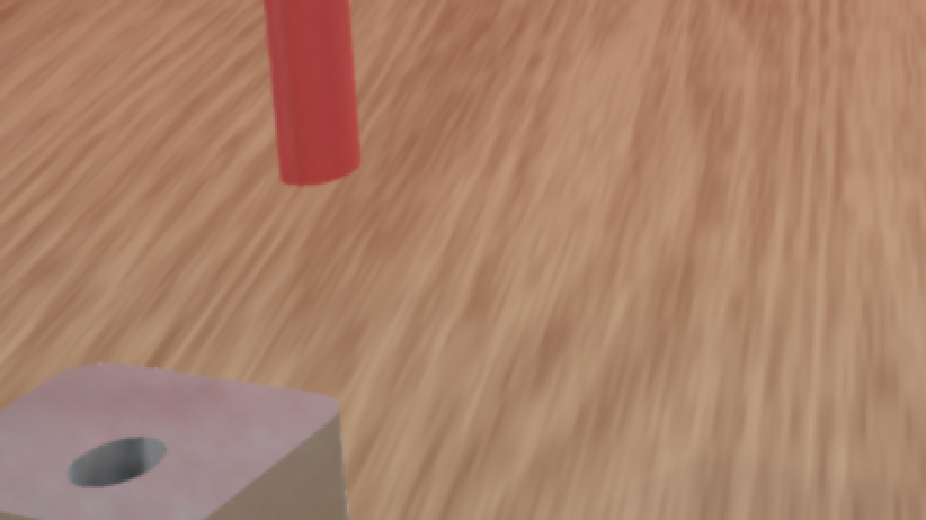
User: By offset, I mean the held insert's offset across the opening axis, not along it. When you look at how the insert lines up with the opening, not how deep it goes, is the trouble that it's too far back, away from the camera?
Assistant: Yes
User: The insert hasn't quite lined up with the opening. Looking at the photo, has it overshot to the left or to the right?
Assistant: It has overshot to the right.
